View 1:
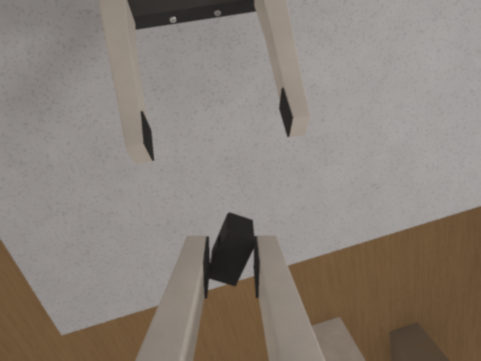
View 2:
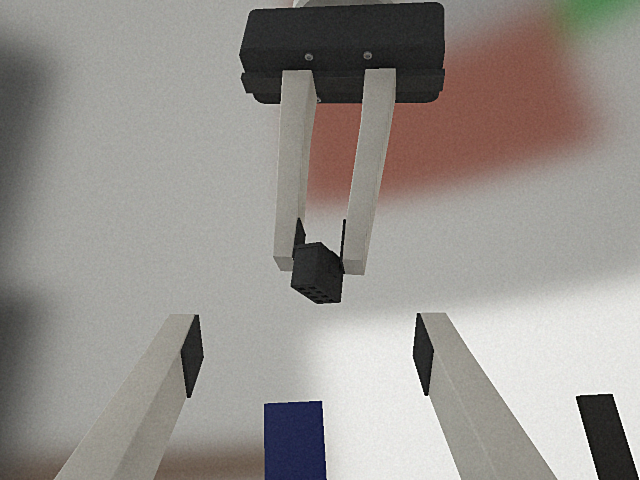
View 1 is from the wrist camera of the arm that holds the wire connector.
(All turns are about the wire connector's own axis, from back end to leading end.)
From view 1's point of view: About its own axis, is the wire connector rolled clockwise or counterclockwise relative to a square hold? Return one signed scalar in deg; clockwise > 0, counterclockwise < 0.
+21

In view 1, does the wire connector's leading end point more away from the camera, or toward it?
Away

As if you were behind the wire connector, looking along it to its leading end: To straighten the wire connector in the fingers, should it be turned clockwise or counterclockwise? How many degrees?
21° counterclockwise
